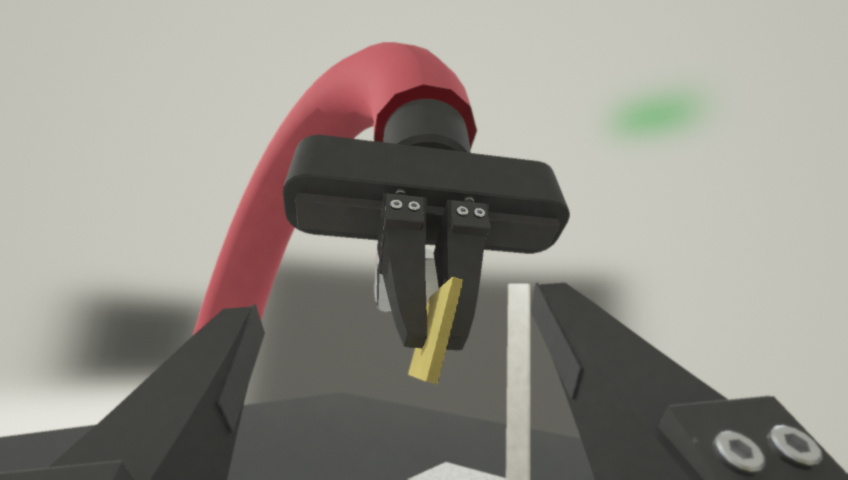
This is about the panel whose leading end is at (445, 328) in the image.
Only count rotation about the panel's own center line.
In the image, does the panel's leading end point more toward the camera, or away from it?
Toward
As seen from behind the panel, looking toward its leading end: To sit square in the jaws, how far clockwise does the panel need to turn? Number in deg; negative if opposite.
13
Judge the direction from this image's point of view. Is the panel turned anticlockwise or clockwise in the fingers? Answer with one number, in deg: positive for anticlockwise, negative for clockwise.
-13
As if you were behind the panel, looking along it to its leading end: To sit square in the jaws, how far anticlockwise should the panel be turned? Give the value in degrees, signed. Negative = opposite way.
-13
